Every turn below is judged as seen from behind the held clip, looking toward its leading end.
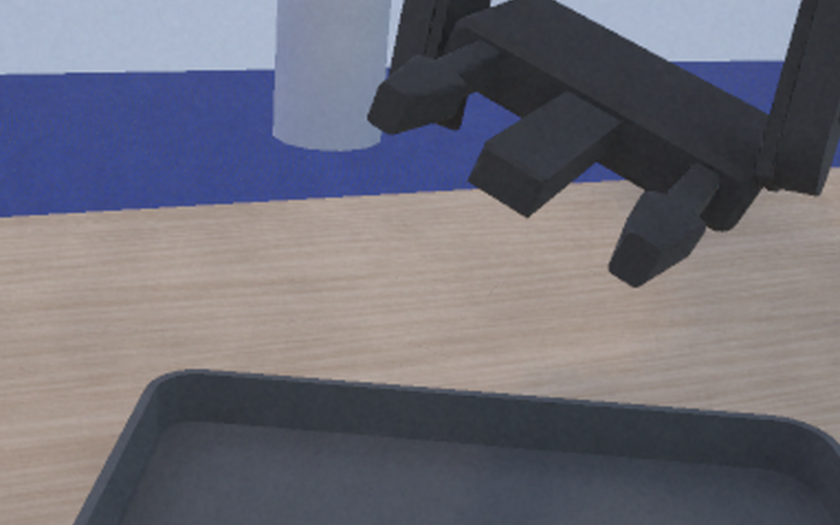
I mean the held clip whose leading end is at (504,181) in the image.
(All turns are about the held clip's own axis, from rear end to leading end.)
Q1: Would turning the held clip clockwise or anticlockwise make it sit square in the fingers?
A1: Clockwise
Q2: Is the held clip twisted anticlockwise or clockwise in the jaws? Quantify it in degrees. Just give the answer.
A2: Anticlockwise, 20°
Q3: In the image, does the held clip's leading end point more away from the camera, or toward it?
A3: Toward
